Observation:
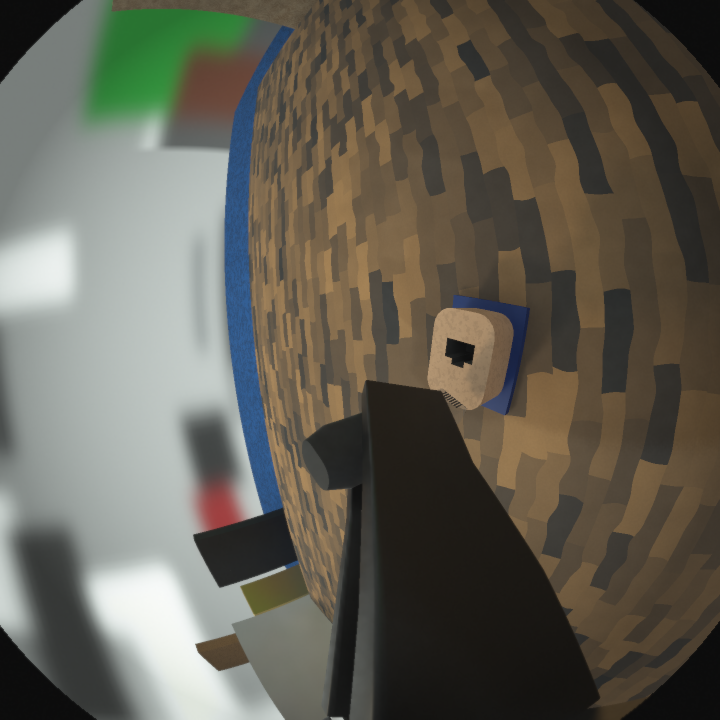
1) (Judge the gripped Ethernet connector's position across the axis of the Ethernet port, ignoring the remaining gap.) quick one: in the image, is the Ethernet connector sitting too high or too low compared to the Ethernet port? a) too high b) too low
b
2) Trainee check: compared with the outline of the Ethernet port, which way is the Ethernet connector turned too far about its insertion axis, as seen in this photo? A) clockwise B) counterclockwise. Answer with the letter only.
A
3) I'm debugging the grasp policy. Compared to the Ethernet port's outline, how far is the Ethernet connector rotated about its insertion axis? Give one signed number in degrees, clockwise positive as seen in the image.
16°
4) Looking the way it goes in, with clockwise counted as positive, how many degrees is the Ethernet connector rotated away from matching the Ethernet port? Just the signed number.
+16
